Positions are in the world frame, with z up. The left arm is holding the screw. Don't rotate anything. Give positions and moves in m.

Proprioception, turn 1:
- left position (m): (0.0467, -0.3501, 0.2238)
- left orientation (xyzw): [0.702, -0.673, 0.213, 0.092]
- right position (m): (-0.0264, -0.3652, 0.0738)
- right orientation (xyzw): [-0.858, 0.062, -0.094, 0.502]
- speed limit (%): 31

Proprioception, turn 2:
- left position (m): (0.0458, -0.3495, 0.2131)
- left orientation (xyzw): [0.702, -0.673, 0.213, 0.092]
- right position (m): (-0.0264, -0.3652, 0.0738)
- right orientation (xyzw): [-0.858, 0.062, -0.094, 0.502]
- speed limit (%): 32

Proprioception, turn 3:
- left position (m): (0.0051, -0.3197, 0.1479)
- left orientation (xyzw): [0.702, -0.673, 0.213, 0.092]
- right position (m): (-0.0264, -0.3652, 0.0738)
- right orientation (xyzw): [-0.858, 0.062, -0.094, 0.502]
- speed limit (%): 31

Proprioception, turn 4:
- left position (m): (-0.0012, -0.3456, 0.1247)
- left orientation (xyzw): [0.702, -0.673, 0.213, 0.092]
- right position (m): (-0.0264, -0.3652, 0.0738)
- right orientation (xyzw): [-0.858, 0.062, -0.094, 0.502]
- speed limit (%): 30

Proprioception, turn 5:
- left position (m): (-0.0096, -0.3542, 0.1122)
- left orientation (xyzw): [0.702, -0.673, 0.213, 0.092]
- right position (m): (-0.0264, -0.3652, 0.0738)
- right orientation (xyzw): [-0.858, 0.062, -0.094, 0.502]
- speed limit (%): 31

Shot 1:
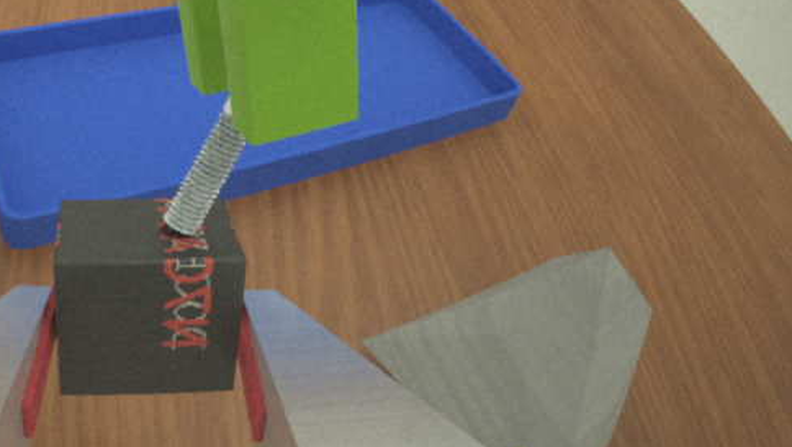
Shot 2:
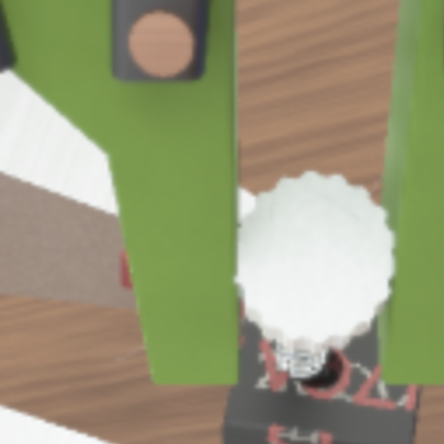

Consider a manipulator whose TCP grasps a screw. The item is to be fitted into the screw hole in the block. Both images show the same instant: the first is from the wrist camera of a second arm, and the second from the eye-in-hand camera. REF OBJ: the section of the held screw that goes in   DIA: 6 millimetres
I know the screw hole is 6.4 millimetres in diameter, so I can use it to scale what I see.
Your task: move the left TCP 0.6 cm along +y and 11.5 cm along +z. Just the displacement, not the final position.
(0.0000, 0.0060, 0.1150)
